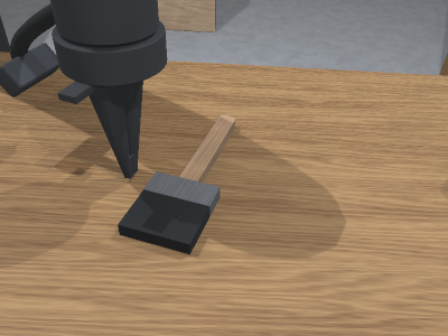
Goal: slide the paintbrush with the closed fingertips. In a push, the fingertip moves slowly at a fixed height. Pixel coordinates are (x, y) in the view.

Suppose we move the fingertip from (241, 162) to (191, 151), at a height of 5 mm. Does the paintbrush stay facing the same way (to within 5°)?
No.
